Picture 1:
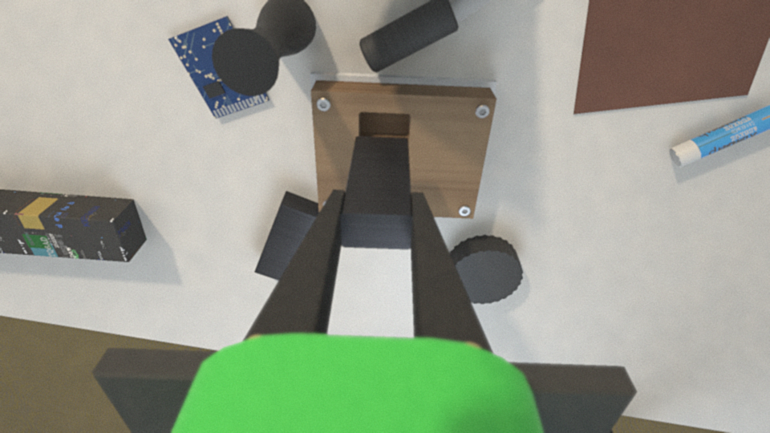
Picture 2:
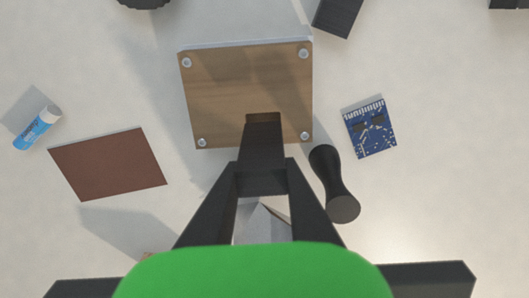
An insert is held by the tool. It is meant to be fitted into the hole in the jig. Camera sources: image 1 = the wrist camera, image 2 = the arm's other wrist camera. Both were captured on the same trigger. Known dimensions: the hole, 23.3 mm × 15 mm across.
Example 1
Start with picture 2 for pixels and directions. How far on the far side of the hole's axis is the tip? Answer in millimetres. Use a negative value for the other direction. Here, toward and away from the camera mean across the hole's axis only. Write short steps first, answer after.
Picture 2: tip at (263, 132), hole at (263, 123)
Picture 1: tip at (381, 151), hole at (384, 128)
Let g be the gap along the axis, d the offset away from picture 2's camera, and s the offset to the right in picture 2
s ≈ 0.3 mm
In picture 2 it looks 5.2 mm out along the axis: 0.36 g + 0.93 d = 5.2
In picture 1 it looks 9.4 mm out along the axis: 0.4 g - 0.91 d - 0.09 s = 9.4
Solving: g = 19.3 mm, d = -1.9 mm
So: -1.9

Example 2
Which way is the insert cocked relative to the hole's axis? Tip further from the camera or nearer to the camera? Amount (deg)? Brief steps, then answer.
Tip at (263, 132)
50 mm back along its center line: (261, 177)
If it were straight, that would be at (261, 177)
The difference has a component of 0.0 px nearer to the camera
At about 1.95 px/mm, that's 0.0 / 1.95 = 0.0 mm
Its back end leans asin(0.0 / 50) = 0° that way
So: 0°

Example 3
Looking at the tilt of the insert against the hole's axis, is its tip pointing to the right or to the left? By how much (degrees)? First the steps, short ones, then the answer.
Tip at (263, 132)
50 mm back along its center line: (261, 177)
If it were straight, that would be at (261, 177)
The difference has a component of 0.0 px to the right
At about 2.29 px/mm, that's 0.0 / 2.29 = 0.0 mm
Its back end leans asin(0.0 / 50) = 0° that way
So: 0°

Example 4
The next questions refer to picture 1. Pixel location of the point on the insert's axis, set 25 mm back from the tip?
(379, 182)

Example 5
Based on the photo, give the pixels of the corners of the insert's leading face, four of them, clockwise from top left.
(355, 136), (408, 137), (406, 166), (355, 164)

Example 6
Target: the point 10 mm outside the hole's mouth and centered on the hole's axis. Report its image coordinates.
(383, 138)

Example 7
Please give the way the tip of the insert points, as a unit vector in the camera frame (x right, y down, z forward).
[0.02, -0.58, 0.82]

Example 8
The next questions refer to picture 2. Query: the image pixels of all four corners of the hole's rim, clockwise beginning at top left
(244, 113), (280, 111), (281, 132), (247, 135)

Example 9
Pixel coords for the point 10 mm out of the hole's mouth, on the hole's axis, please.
(263, 129)

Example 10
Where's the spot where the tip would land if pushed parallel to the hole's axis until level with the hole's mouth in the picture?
(264, 120)

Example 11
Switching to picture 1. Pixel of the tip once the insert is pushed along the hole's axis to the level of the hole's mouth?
(382, 132)
